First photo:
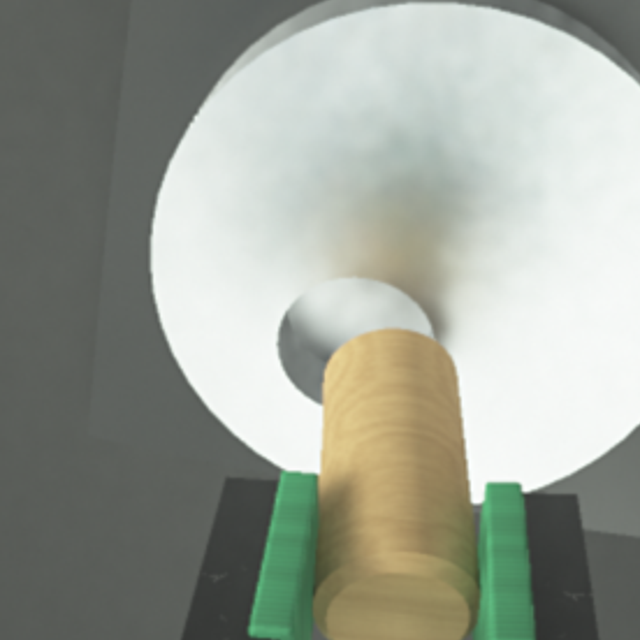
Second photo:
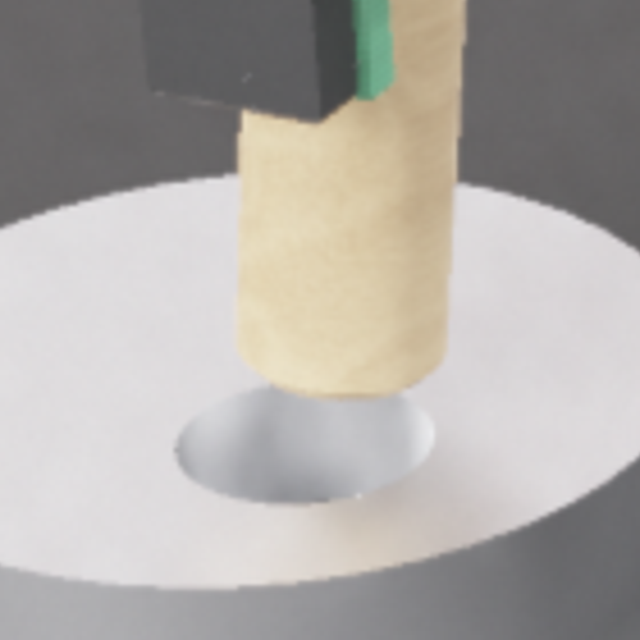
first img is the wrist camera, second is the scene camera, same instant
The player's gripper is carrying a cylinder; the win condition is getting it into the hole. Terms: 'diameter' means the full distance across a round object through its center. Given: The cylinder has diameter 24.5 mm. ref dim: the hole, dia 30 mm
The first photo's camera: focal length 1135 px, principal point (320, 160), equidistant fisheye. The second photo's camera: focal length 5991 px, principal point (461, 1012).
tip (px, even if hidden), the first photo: (391, 376)
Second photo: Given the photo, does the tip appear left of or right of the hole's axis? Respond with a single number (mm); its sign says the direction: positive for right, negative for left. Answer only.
5.0
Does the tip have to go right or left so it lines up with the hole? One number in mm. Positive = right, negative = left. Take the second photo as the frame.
-5.0
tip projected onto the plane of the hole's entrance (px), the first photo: (392, 356)
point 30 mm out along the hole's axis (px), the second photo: (284, 206)
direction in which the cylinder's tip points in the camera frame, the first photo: [0.03, -0.44, 0.90]
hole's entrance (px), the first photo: (355, 348)
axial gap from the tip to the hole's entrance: 7.4 mm
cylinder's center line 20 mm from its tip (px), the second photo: (347, 202)
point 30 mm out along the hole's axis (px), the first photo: (343, 439)
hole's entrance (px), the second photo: (304, 441)
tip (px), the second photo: (341, 360)
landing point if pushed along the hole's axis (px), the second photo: (345, 416)
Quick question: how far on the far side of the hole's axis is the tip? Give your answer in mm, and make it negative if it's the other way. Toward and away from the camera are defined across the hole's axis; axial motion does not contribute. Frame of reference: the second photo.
5.2
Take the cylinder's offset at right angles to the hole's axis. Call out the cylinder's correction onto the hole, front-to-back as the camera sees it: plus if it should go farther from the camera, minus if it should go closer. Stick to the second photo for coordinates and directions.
-5.2 mm
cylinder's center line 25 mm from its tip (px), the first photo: (393, 467)
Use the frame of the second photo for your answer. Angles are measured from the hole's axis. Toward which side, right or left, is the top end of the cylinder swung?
right
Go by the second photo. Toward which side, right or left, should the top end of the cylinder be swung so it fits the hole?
left
